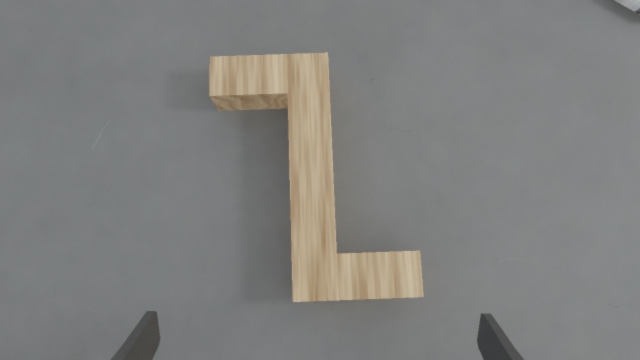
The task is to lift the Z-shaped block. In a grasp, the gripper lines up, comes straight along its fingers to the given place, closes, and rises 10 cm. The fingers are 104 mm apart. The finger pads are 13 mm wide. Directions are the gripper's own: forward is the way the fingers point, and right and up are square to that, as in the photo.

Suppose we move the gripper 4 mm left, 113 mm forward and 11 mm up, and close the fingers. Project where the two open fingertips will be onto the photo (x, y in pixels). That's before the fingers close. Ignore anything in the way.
[218, 179] and [406, 181]

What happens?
It's held firmly, and lifts cleanly.

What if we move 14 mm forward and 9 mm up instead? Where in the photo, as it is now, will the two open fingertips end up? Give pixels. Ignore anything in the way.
[169, 276] and [468, 278]
